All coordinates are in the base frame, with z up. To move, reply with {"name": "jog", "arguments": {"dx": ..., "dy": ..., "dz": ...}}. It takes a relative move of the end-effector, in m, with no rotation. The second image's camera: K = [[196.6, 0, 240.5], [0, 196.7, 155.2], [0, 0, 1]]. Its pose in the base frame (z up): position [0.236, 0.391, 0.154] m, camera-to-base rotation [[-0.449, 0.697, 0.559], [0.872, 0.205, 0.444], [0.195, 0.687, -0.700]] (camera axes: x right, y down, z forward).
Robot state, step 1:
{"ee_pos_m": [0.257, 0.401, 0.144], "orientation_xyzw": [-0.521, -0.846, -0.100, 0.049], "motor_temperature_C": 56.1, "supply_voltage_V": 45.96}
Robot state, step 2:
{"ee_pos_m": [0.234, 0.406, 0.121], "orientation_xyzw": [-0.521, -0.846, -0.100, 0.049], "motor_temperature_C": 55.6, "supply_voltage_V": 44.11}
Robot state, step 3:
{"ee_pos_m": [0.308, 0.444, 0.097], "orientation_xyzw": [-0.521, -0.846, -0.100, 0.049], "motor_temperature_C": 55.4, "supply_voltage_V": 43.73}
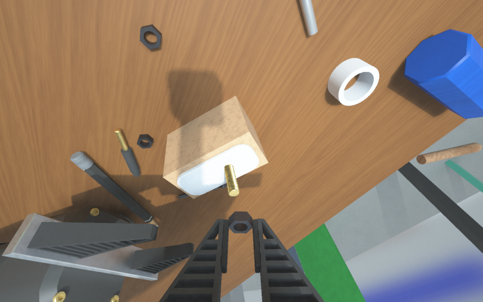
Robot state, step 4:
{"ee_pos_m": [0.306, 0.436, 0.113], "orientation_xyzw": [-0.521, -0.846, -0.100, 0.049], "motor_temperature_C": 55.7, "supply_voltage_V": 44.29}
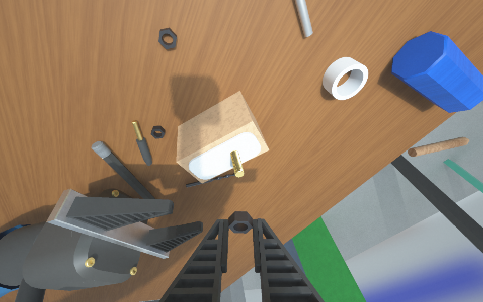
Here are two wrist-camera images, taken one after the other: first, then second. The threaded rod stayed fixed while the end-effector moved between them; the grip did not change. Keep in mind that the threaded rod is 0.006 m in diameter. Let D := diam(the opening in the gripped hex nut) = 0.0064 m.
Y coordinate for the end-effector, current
0.436 m
